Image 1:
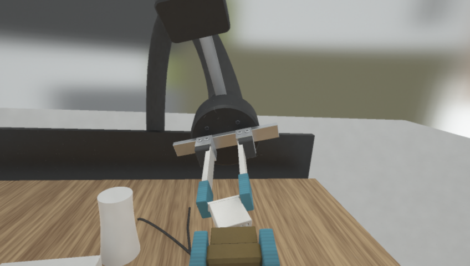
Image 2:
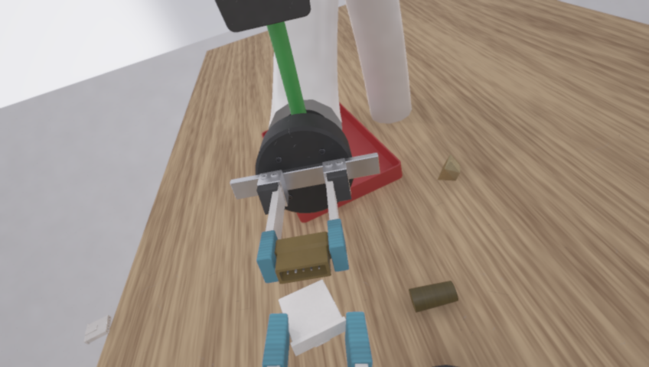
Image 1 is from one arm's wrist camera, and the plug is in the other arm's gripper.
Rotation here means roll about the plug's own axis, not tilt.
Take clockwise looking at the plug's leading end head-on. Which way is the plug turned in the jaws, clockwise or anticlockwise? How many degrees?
Clockwise, 13°
